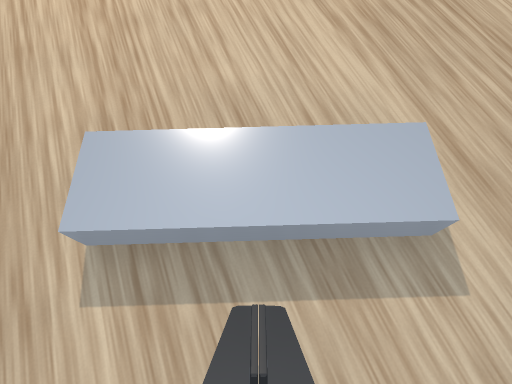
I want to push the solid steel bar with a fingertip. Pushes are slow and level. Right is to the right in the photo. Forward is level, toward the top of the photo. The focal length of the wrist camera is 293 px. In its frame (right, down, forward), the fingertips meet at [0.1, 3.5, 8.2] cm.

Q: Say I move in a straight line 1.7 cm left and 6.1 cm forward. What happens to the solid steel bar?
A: It slides, and turns clockwise by about 35° (seen from above).
